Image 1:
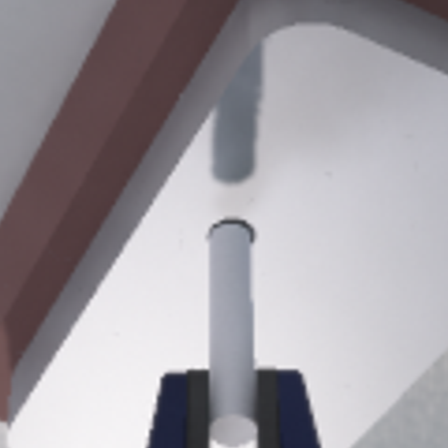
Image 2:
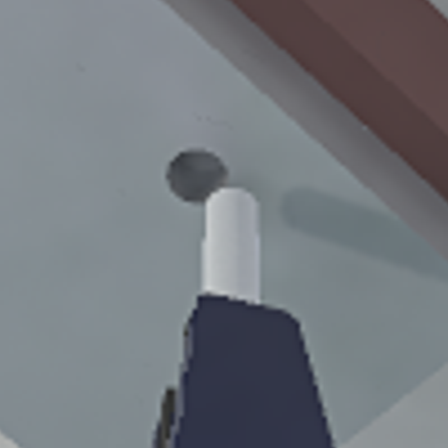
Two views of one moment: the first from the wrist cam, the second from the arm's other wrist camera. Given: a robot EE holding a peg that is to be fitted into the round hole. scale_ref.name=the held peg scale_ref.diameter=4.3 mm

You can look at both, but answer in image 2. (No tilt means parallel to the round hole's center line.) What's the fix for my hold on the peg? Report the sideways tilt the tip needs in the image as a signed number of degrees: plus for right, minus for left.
5°

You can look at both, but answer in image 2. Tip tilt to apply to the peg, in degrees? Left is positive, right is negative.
-5°

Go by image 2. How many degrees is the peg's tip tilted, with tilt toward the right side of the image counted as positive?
-5°

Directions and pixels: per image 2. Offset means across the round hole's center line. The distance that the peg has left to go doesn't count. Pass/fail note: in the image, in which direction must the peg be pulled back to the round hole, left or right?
Left

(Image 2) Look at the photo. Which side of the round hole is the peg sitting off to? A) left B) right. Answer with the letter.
B
